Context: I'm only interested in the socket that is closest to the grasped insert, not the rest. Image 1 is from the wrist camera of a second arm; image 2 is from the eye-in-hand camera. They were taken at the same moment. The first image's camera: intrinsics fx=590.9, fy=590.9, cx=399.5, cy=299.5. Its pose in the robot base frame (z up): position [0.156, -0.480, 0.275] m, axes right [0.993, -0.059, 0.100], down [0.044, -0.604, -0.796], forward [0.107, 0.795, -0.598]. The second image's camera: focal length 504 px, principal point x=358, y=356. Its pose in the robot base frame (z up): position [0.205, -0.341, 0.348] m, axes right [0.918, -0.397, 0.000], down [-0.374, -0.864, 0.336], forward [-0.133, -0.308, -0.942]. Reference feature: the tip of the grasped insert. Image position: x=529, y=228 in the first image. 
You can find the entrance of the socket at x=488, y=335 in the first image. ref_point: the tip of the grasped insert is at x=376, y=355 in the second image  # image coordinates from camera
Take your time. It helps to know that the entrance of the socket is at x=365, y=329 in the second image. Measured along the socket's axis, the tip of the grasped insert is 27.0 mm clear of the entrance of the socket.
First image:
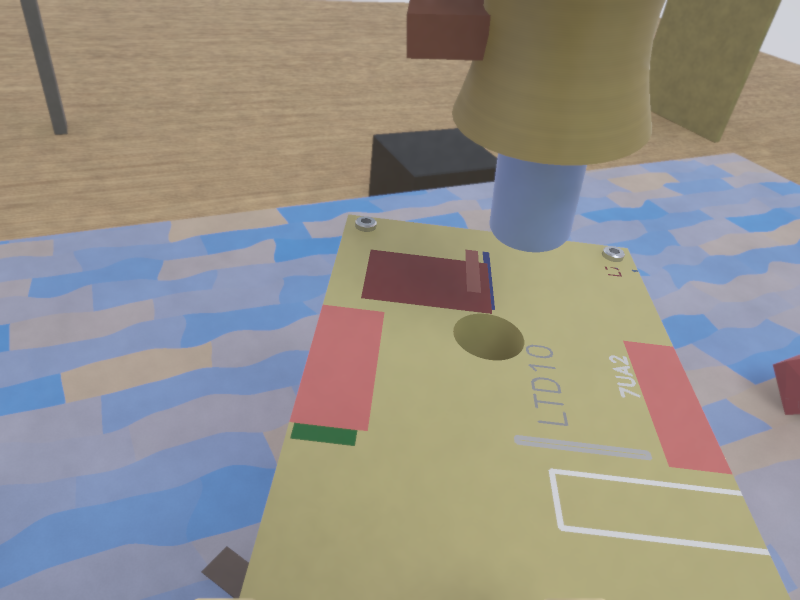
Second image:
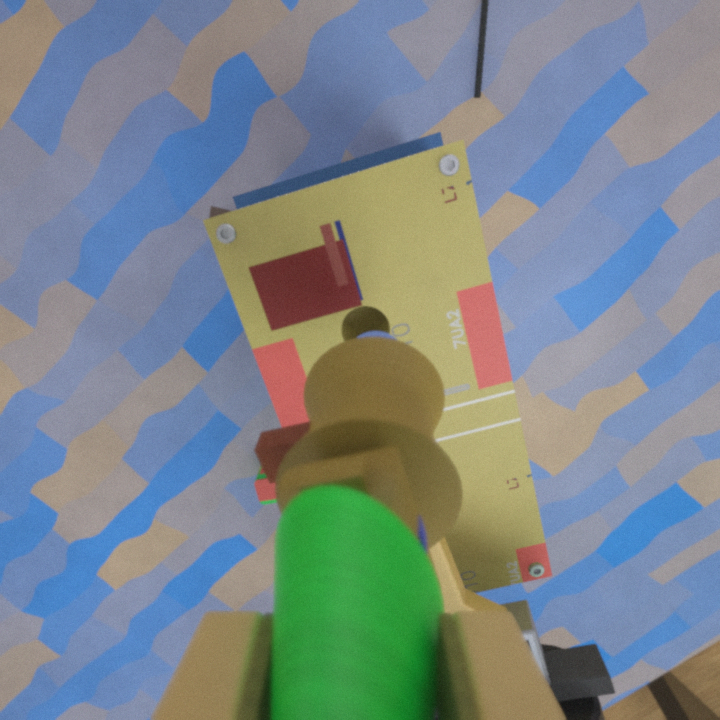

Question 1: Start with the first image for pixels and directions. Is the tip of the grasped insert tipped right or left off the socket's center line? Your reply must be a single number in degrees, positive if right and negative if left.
4

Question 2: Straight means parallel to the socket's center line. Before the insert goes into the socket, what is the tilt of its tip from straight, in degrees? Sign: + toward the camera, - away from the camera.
-7°

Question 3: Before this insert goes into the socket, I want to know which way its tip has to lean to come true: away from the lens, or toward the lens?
Toward the lens
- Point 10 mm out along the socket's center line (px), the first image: x=497, y=299
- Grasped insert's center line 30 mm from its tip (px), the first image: x=558, y=70
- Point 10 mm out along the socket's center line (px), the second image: x=366, y=339
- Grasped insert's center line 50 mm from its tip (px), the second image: x=368, y=482
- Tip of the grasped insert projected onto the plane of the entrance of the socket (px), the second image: x=373, y=327
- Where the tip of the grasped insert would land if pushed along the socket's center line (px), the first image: x=500, y=337
